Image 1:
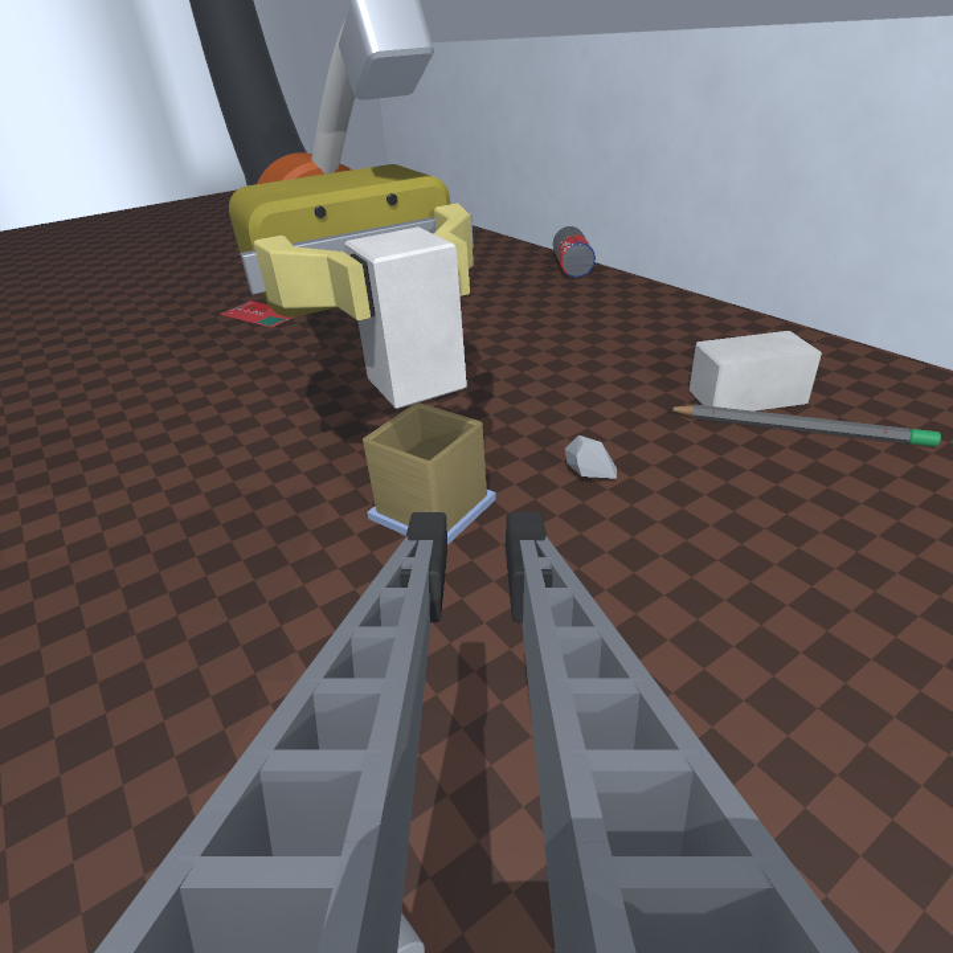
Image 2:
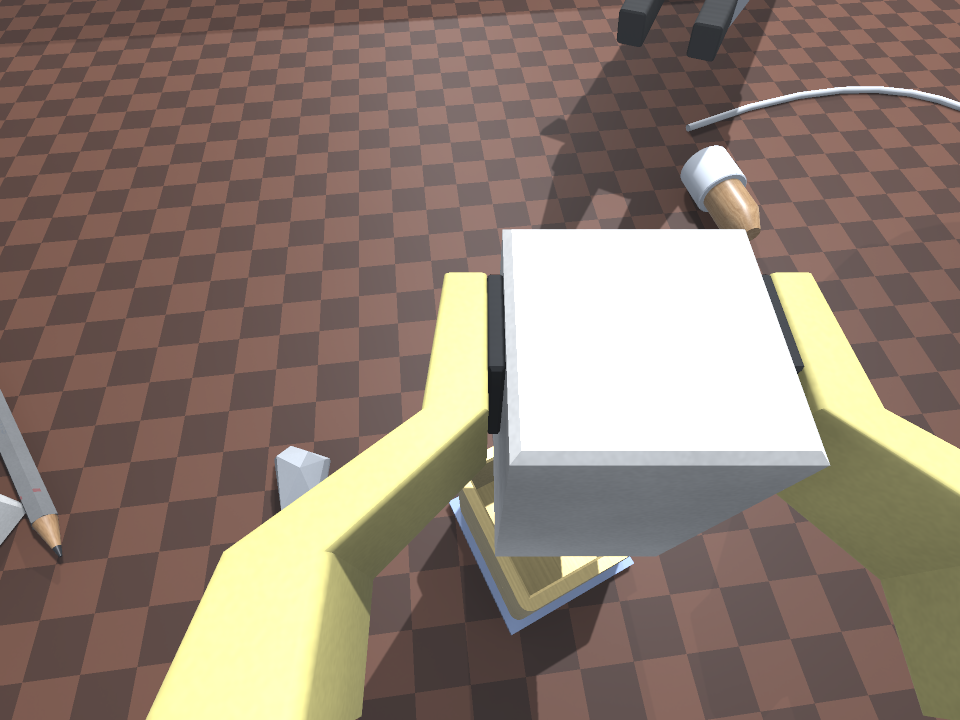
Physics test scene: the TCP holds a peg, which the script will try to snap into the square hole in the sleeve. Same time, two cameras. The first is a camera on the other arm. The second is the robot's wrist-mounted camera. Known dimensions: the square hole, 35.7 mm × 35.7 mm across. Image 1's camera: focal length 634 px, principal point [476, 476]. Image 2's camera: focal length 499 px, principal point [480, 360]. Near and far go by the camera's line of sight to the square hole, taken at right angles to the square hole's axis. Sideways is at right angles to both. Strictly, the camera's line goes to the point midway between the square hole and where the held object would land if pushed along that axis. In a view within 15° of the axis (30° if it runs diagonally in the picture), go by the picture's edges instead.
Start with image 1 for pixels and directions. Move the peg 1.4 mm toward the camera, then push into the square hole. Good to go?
No. Roll the peg 27° counterclockwise, as seen from its top. Then make that move, and push it straight in.
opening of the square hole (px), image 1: [423, 431]
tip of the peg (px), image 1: [416, 384]
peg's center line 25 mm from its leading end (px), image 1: [409, 333]
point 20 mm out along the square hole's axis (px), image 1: [418, 394]
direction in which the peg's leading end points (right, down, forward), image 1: [0.06, 0.82, 0.58]
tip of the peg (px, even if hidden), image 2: [567, 478]
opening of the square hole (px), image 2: [554, 499]
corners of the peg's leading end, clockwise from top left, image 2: [497, 415], [626, 415], [647, 551], [500, 551]
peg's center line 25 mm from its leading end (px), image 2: [587, 440]
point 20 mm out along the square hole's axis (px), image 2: [565, 478]
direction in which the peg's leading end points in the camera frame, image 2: [0.00, 0.50, 0.87]
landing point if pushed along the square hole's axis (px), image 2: [554, 504]
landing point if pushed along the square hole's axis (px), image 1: [422, 430]
